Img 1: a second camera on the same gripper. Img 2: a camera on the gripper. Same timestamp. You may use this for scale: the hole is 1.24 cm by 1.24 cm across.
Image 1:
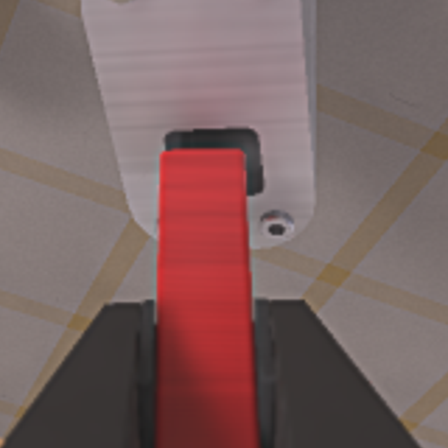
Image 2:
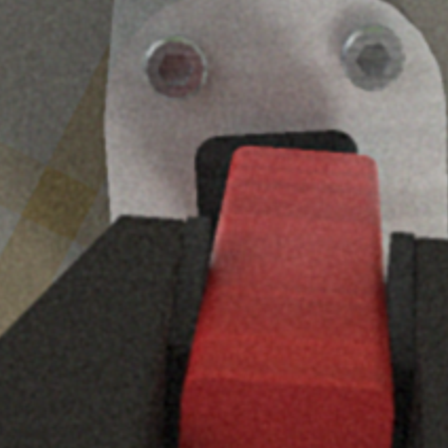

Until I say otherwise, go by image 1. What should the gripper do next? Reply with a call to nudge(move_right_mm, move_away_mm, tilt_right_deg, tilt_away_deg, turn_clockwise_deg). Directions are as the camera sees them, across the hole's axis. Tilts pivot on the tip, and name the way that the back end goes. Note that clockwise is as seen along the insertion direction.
nudge(1.4, -0.3, -5, 1, -6)
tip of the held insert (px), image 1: (202,180)
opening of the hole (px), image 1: (215,163)
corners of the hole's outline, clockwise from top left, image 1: (161,130), (257,126), (266,195), (175,198)
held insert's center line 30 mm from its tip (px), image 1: (205,367)
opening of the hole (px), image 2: (279,213)
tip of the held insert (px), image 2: (301,222)
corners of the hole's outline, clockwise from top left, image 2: (193,136), (357,128), (362,287), (202,296)
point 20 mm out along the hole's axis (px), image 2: (296,286)
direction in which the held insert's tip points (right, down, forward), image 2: [0.00, -0.34, 0.94]
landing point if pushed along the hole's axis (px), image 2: (298,211)
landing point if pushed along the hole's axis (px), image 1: (204,164)
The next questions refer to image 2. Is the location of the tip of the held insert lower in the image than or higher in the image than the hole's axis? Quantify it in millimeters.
0 mm
